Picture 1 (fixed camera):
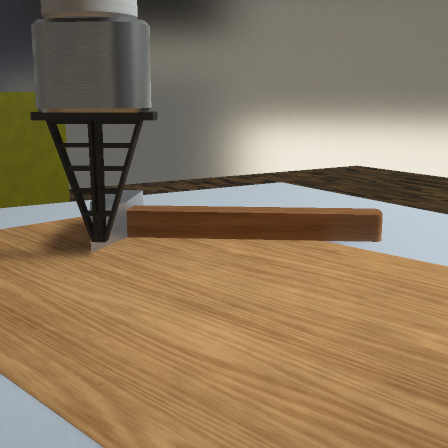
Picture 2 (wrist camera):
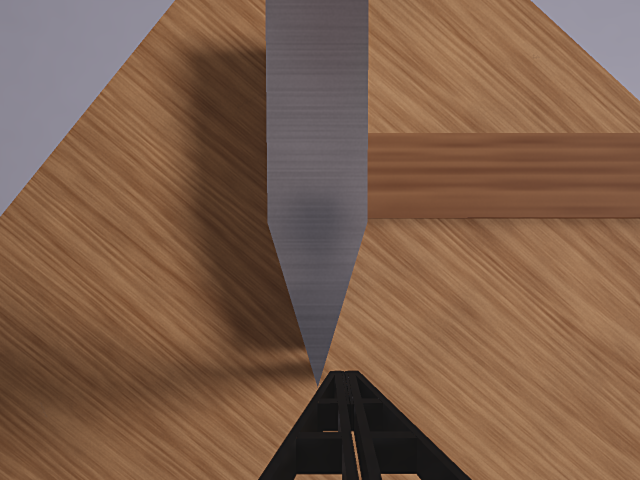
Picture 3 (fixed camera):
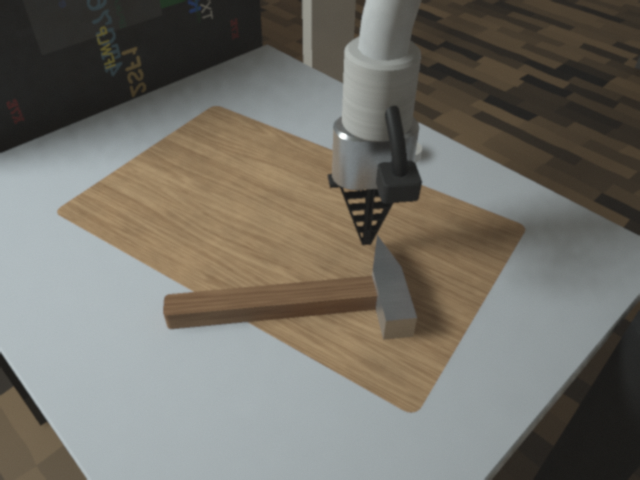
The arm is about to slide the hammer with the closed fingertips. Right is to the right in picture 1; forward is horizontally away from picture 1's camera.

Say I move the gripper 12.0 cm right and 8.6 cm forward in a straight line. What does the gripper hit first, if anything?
The hammer
